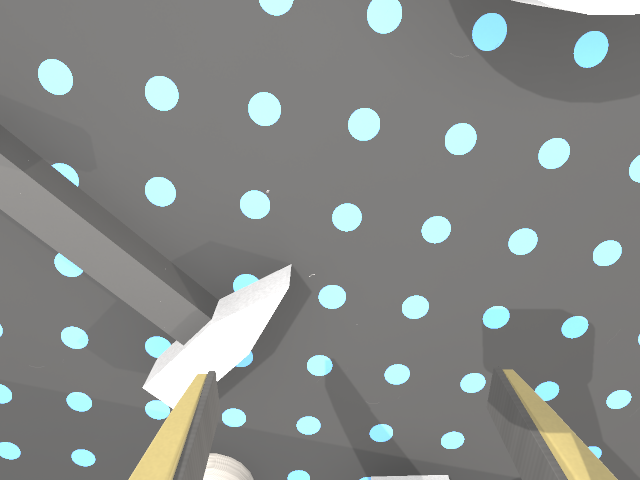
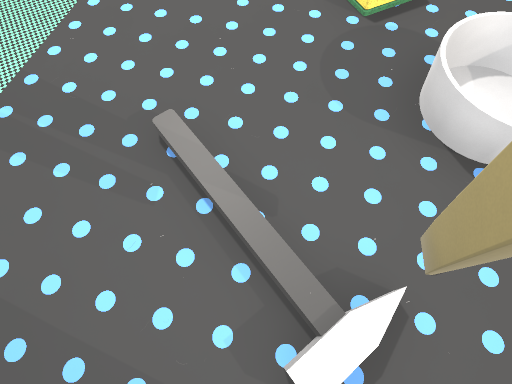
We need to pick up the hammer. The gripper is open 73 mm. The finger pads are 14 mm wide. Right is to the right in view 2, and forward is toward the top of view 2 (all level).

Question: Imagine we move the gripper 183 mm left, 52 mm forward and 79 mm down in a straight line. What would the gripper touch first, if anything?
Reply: The hammer
